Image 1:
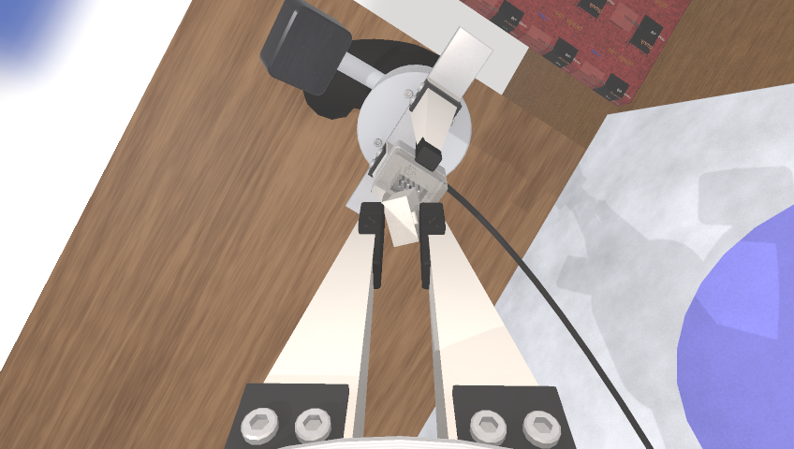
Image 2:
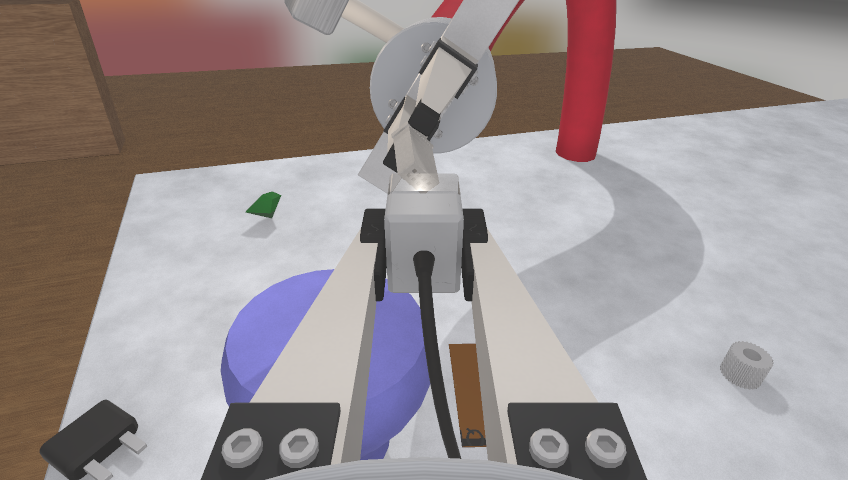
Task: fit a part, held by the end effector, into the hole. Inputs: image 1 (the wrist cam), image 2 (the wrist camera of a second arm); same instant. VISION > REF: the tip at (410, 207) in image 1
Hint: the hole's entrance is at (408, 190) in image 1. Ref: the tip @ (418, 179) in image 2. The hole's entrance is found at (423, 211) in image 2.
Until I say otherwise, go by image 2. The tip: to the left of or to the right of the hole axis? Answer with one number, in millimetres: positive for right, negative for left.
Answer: -1.7
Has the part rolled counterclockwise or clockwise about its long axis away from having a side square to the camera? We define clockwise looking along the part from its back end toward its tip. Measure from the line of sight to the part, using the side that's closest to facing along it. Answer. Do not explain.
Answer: clockwise
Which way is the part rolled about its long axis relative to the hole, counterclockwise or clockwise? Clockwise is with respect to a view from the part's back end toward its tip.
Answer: clockwise
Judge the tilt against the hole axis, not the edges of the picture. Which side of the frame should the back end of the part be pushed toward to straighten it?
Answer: Right
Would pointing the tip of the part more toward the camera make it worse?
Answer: No
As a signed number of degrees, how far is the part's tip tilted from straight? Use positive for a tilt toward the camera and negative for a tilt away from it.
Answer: -12°
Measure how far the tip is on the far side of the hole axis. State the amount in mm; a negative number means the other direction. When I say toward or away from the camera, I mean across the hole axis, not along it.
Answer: 0.2
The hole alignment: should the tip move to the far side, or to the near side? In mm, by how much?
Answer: 0.2 mm to the near side
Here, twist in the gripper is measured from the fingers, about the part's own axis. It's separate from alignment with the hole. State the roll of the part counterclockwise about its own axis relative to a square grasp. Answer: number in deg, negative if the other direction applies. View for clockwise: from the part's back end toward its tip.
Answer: 16
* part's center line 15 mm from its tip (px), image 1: (404, 216)
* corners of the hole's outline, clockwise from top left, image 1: (400, 173), (428, 191), (417, 206), (389, 189)
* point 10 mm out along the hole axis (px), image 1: (408, 199)
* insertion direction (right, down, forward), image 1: [0.05, -0.42, 0.91]
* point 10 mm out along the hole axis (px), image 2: (423, 195)
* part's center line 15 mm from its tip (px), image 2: (414, 153)
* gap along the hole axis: 21.2 mm
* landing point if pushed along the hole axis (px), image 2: (418, 211)
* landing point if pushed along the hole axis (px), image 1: (411, 187)
